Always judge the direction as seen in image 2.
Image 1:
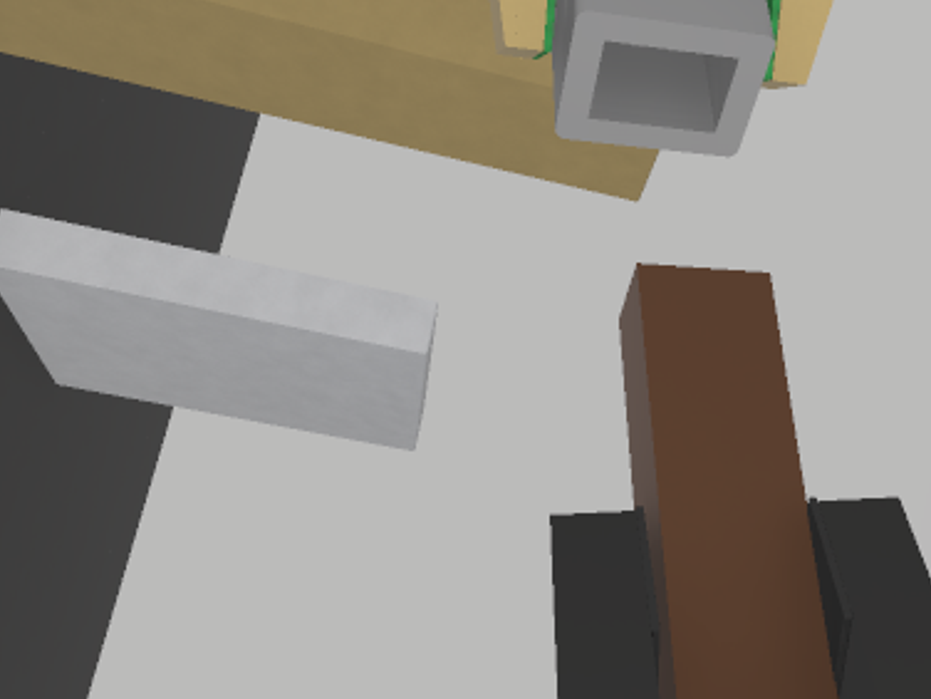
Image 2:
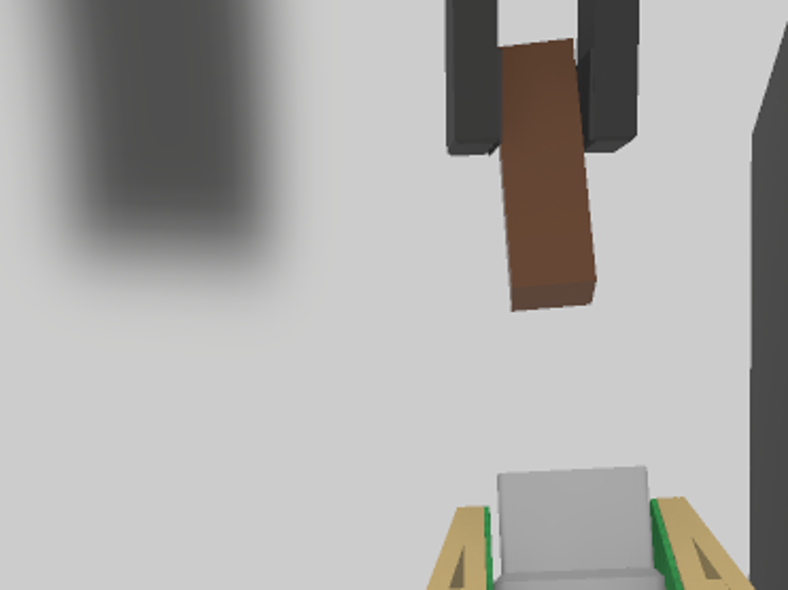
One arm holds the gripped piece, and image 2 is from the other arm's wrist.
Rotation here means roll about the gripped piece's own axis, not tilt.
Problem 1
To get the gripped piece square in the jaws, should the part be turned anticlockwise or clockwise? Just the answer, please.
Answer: clockwise

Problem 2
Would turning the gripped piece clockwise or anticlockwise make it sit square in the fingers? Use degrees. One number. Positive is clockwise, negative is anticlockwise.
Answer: 9
